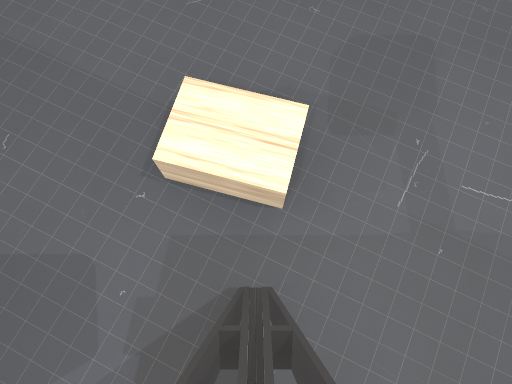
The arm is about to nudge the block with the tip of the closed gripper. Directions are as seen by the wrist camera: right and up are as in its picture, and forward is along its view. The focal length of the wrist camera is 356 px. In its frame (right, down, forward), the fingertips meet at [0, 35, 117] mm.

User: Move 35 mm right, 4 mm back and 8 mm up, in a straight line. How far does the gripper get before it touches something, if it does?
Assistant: All the way
